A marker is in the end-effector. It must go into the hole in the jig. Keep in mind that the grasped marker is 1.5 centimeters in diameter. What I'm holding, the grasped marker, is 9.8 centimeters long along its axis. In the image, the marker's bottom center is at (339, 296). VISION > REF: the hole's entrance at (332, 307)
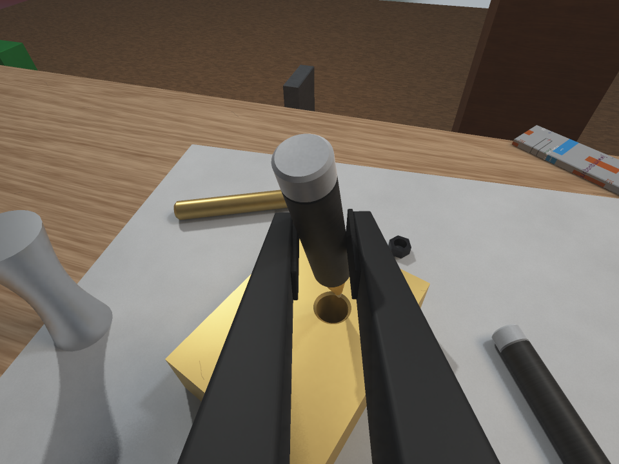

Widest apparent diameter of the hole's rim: 32 px
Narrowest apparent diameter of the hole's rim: 28 px
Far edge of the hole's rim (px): (333, 293)
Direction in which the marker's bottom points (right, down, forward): [0.15, 0.49, 0.86]
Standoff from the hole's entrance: 7.6 mm
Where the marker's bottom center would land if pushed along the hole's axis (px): (338, 305)
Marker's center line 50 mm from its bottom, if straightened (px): (345, 219)

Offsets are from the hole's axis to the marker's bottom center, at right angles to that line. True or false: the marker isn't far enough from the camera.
False

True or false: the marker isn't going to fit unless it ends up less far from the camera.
True

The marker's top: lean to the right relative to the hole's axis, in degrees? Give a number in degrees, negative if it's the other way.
-7

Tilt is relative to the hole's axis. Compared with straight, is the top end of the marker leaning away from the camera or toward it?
Toward
